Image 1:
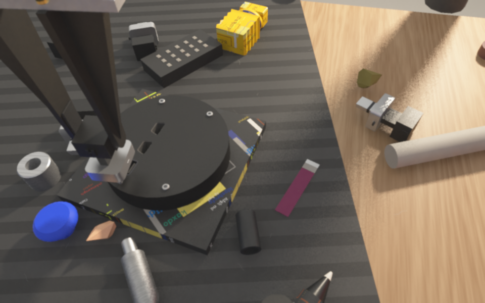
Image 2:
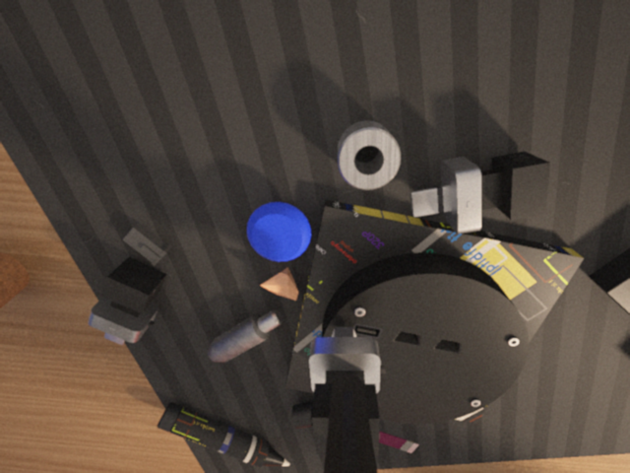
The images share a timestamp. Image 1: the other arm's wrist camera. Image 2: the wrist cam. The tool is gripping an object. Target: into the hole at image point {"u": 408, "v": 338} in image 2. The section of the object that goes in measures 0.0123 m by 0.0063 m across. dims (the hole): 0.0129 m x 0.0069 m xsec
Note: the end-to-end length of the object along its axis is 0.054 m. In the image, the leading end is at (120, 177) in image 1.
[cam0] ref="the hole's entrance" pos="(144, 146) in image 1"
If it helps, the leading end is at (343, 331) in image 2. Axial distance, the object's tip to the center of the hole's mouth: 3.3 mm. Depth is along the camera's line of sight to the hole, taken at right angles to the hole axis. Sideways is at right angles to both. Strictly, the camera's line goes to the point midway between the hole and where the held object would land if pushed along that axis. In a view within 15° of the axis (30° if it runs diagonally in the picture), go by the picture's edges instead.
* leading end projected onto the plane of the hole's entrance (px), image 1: (121, 179)
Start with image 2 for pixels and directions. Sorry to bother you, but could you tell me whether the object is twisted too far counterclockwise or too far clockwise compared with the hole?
Counterclockwise
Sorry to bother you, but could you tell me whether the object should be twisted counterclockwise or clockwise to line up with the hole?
Clockwise
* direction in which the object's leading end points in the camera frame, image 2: [0.06, -0.45, 0.89]
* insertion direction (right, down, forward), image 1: [0.03, 0.61, 0.79]
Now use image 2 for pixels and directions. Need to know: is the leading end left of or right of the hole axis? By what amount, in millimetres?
left, 31.2 mm
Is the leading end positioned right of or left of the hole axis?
left
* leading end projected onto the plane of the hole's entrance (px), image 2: (343, 327)
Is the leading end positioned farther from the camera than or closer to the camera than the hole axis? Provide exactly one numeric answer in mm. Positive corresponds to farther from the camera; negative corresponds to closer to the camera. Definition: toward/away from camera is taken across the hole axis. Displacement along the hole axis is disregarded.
-12.1
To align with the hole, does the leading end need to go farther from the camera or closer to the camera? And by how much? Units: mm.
farther, 12.1 mm
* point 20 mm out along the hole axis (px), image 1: (137, 130)
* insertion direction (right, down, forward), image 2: [0.06, -0.45, 0.89]
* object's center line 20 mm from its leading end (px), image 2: (344, 363)
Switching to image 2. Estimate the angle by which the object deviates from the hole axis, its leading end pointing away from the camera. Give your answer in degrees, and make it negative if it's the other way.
0.0
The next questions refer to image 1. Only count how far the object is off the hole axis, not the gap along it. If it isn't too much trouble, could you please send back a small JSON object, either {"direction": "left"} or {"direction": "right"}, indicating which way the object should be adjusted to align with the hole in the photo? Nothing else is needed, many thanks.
{"direction": "right"}
